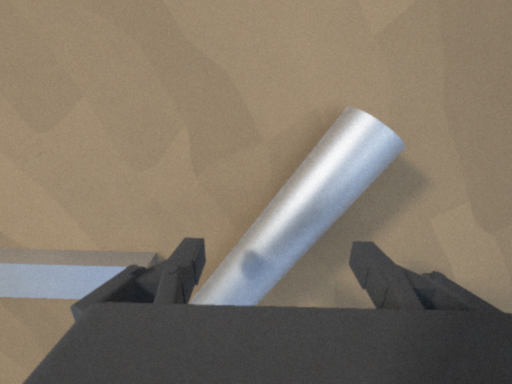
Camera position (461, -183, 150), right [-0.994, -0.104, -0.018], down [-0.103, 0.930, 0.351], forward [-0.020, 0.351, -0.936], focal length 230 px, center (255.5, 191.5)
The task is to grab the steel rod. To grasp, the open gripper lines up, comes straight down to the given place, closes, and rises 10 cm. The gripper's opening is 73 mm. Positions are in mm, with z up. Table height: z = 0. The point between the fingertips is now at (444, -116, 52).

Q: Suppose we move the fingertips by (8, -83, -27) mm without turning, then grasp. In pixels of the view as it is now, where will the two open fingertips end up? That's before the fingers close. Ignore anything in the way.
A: (206, 71) and (356, 73)

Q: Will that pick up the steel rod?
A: No

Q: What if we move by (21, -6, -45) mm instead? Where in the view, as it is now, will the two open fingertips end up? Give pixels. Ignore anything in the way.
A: (190, 199) and (298, 201)

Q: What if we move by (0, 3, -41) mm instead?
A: (218, 218) and (326, 220)
